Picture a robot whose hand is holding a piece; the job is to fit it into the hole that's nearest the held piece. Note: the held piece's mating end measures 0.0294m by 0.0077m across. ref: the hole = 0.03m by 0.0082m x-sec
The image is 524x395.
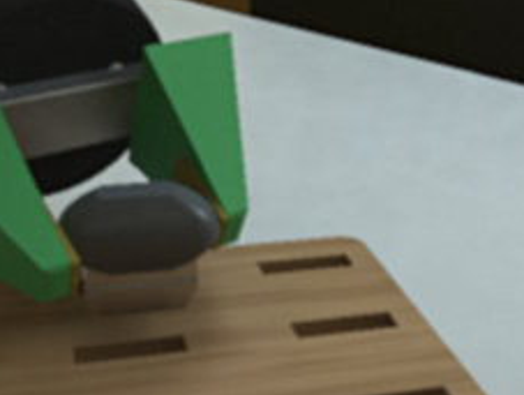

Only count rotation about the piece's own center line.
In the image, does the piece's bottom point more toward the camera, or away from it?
Away
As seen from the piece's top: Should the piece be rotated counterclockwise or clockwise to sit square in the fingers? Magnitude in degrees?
20° counterclockwise
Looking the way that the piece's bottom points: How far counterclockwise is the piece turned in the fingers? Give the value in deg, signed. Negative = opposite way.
-20
